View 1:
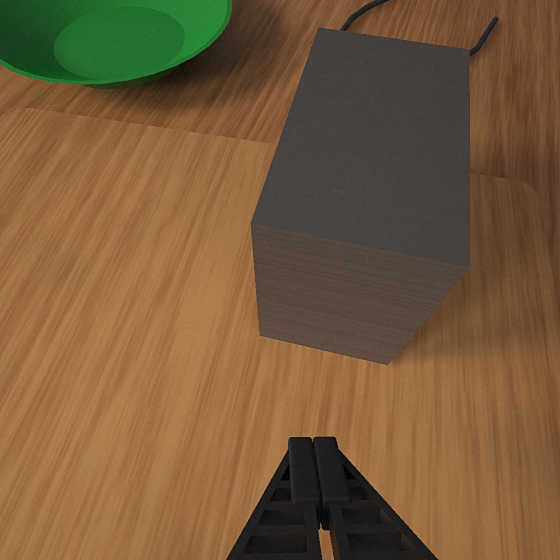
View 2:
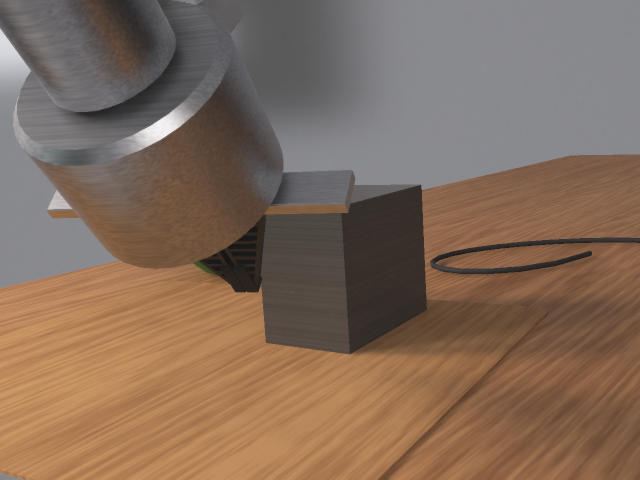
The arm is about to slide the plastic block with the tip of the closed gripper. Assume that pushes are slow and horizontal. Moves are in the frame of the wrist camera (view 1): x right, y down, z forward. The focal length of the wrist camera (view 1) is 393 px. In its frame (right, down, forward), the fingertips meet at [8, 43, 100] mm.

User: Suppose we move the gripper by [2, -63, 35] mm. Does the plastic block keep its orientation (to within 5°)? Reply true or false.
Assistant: false
